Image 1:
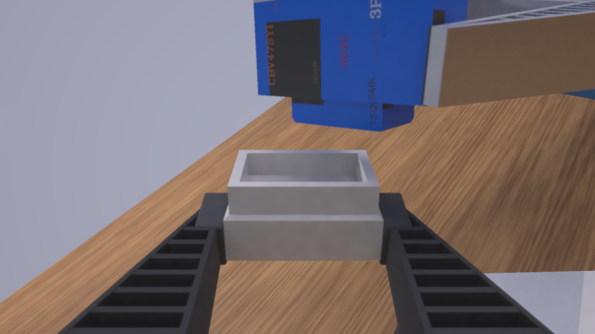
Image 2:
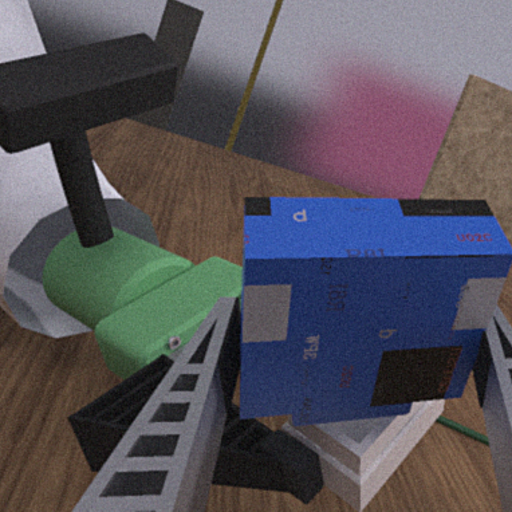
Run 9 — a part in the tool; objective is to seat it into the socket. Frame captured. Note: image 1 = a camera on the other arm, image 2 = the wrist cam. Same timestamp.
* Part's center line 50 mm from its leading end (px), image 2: (374, 259)
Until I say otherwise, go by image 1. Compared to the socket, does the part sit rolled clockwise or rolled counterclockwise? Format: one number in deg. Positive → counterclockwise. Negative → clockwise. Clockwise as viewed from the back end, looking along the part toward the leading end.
-41
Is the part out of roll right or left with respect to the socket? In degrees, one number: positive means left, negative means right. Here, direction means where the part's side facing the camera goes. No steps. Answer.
+41
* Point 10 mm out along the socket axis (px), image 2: (368, 361)
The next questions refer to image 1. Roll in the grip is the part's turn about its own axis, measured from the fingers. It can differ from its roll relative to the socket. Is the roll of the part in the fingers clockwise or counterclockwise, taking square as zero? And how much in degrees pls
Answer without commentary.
Counterclockwise, 10 degrees
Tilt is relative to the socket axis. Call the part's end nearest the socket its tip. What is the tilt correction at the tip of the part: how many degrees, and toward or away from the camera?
8° away from the camera
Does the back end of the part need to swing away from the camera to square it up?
No
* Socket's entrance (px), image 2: (368, 383)
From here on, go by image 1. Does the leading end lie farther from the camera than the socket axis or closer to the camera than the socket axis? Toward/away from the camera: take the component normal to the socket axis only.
Farther
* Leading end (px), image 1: (351, 122)
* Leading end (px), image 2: (347, 393)
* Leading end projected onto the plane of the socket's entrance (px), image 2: (347, 422)
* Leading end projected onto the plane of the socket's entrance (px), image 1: (349, 161)
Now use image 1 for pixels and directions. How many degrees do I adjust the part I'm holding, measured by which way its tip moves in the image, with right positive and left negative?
-2°
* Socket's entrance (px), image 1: (303, 166)
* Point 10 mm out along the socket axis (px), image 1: (303, 135)
